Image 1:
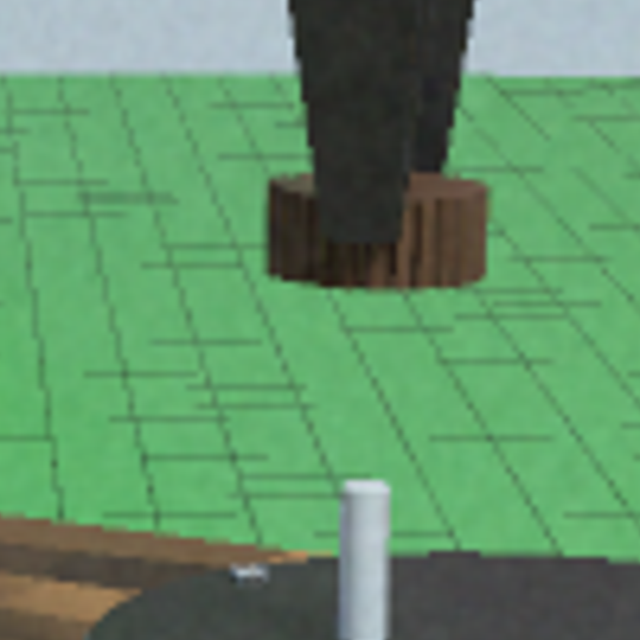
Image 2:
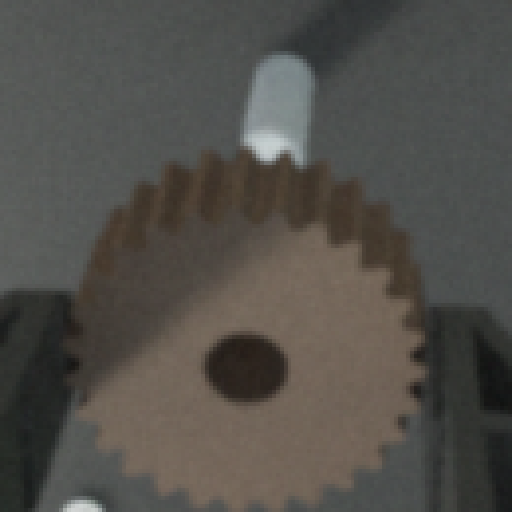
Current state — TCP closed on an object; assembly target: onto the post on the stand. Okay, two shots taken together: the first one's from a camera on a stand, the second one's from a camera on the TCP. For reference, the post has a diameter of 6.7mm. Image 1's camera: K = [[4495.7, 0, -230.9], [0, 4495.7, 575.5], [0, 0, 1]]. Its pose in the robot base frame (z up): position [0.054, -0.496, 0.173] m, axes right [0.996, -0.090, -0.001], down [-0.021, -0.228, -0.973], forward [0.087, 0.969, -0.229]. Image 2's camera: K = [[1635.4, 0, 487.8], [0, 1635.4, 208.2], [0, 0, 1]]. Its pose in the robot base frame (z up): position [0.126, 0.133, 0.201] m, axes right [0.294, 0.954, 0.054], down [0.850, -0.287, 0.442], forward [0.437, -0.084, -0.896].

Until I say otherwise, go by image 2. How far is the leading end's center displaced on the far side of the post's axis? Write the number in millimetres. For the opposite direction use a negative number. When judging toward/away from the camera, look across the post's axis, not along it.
0

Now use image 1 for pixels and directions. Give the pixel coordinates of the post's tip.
[365, 483]

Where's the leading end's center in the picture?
[374, 273]

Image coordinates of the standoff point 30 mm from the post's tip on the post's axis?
[372, 267]

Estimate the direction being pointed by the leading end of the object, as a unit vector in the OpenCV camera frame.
[0.00, 0.97, 0.23]

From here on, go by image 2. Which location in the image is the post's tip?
[271, 159]

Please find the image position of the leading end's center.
[257, 296]

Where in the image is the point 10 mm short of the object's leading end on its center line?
[248, 355]

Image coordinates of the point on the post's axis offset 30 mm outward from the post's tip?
[250, 299]

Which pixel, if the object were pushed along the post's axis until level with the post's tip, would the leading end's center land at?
[277, 161]

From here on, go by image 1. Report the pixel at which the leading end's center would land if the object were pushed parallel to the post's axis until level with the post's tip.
[367, 482]
